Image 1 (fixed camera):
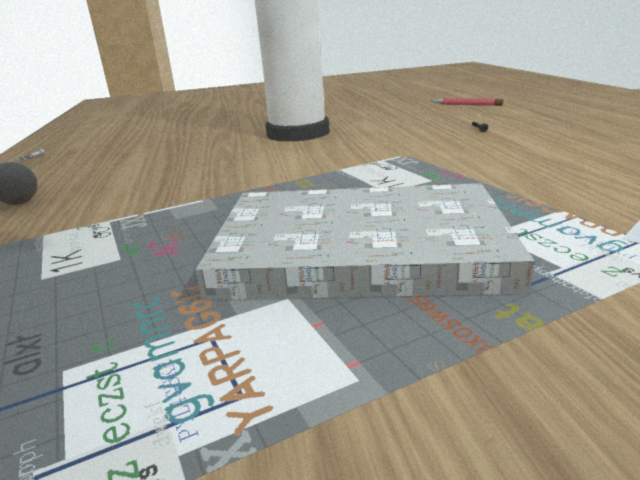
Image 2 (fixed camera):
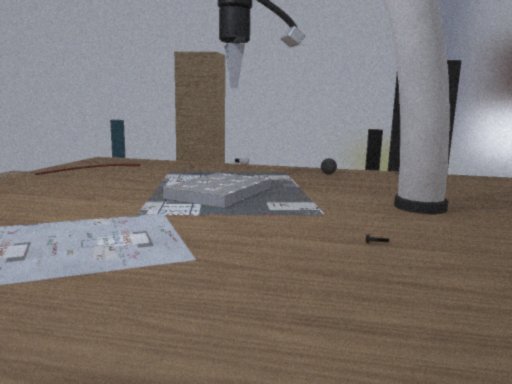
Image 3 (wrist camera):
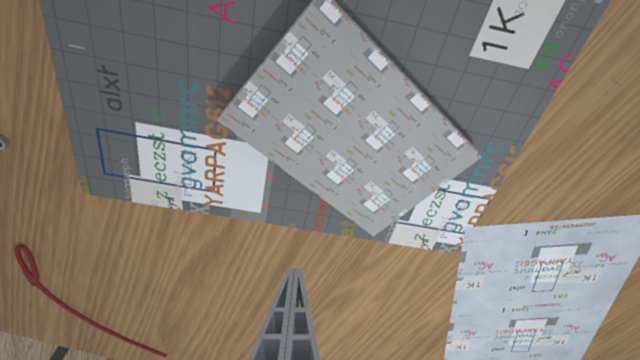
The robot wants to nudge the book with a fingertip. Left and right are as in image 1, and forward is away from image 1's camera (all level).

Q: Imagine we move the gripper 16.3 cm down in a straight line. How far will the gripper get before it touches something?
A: All the way
